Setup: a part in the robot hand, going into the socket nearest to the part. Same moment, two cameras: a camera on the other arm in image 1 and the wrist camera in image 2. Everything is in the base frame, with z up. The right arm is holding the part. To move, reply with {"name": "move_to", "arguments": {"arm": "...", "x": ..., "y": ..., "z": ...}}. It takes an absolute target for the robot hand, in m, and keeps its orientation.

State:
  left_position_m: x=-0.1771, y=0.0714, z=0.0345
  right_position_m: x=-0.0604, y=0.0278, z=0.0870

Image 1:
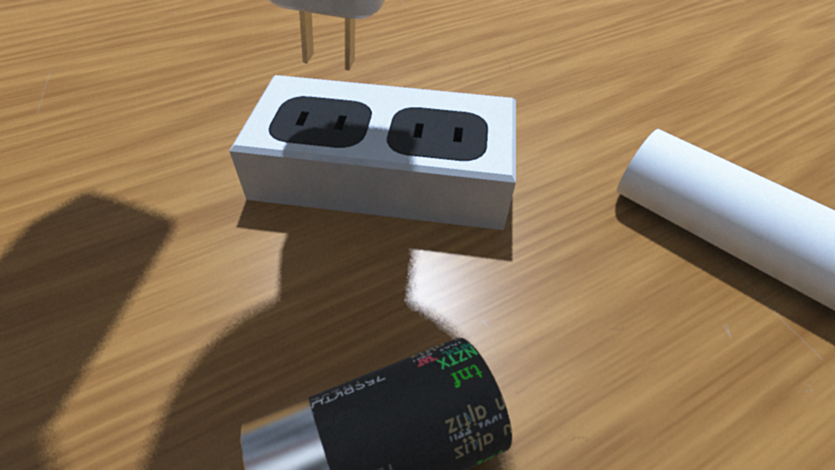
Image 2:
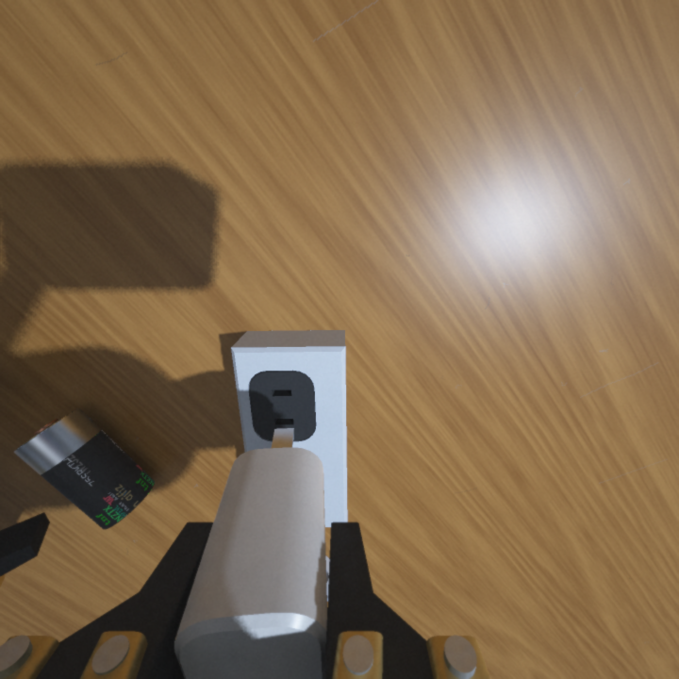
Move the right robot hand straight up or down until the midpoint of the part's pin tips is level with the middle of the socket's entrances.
{"name": "move_to", "arguments": {"arm": "right", "x": -0.0604, "y": 0.0278, "z": 0.0685}}
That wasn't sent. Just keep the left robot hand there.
{"name": "move_to", "arguments": {"arm": "left", "x": -0.1771, "y": 0.0714, "z": 0.0345}}
